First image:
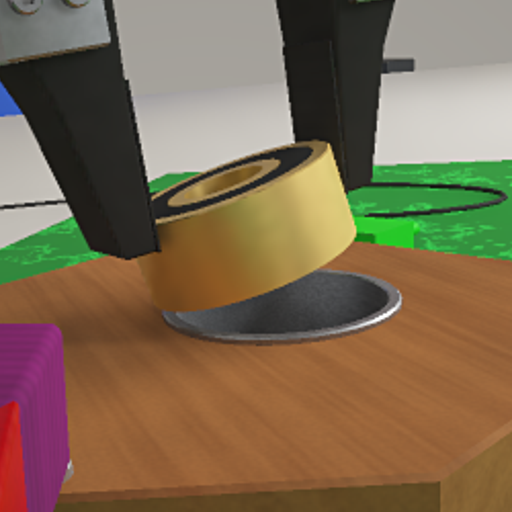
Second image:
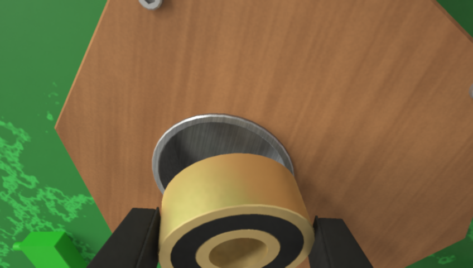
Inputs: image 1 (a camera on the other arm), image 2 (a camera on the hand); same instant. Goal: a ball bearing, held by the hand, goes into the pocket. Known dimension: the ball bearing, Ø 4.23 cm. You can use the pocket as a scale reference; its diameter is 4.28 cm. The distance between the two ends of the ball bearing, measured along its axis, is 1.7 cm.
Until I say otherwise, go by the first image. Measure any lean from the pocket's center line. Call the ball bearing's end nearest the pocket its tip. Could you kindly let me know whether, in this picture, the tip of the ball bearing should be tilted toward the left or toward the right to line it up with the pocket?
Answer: The tip should be tilted toward the left.
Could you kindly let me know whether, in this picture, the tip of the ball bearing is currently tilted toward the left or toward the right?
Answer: The tip is tilted toward the right.
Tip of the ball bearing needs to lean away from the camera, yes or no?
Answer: No
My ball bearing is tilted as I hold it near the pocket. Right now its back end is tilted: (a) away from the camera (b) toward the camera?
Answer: b
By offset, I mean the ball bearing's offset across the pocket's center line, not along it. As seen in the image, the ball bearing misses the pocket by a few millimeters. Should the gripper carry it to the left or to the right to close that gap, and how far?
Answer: To the right, 5 mm
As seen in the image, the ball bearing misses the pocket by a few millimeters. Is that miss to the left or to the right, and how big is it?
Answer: To the left, 5 mm
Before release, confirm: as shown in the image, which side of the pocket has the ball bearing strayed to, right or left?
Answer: Left
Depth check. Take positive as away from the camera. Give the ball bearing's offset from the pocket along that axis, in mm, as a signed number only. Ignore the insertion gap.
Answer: -1
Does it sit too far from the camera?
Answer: No.
